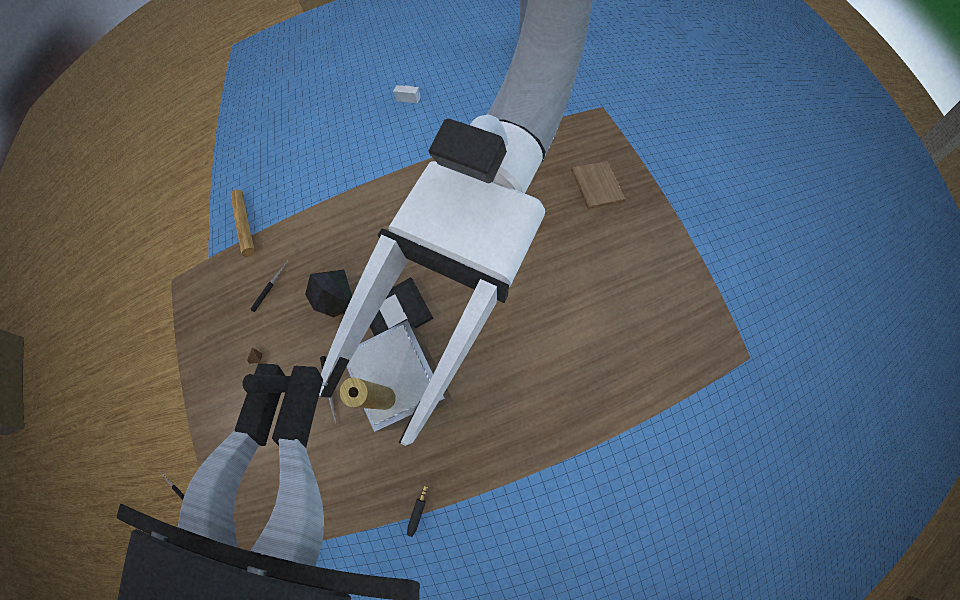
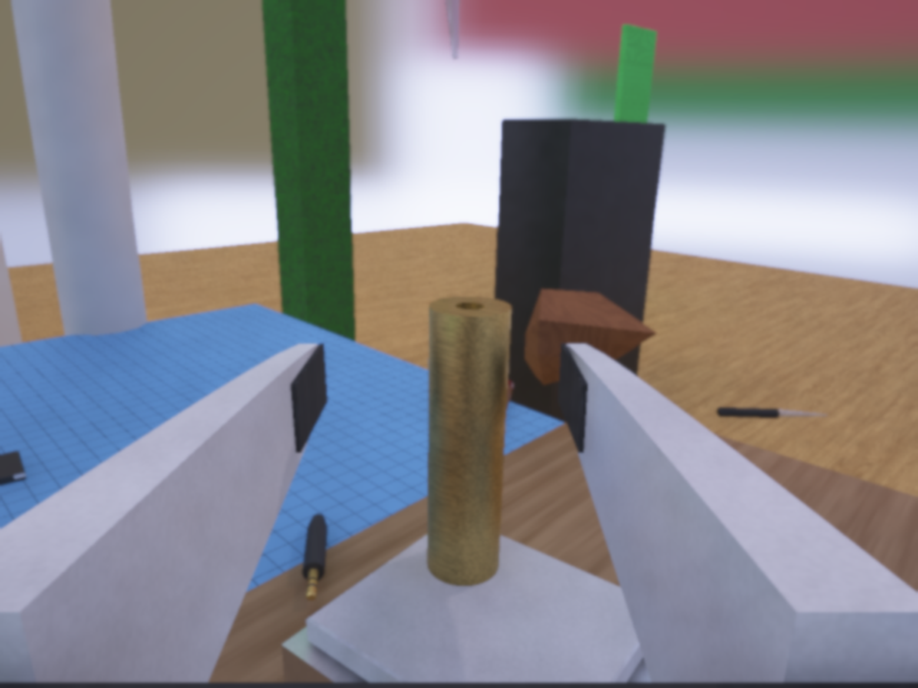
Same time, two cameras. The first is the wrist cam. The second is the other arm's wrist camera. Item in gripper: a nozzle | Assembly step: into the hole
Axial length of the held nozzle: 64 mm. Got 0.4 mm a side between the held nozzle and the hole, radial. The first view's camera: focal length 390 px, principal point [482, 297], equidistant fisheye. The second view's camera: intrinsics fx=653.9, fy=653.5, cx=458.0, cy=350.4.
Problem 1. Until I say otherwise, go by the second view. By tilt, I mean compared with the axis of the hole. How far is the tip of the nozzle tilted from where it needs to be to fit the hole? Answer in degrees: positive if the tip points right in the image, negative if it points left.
+5°
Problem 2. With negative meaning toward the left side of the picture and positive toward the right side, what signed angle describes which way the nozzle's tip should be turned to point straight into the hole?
-5°
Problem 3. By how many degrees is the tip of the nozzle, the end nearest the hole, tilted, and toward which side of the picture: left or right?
5° to the right
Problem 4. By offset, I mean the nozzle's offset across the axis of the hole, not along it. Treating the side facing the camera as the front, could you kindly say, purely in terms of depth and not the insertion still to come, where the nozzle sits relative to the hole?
In front of it
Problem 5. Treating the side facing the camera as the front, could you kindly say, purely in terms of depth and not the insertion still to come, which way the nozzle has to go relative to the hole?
Toward the back
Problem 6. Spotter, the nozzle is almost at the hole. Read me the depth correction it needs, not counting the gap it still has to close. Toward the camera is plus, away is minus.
-2.8 mm
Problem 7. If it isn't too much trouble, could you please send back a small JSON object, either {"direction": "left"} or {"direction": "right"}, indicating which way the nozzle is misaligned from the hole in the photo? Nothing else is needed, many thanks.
{"direction": "left"}
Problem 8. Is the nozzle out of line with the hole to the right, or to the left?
left
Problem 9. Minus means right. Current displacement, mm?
3.9 mm
